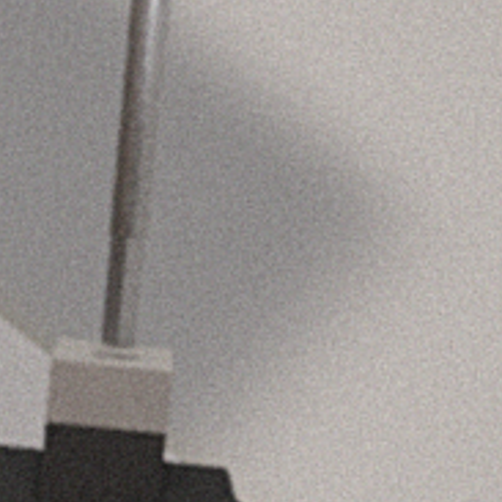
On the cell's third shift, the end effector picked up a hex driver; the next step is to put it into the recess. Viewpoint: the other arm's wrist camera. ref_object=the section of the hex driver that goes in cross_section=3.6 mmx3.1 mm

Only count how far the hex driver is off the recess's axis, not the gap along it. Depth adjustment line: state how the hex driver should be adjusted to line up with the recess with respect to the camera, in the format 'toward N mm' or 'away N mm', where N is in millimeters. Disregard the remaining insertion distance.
toward 4.2 mm

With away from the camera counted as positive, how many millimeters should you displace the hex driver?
-4.2 mm

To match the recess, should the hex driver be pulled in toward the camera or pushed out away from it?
Pulled in
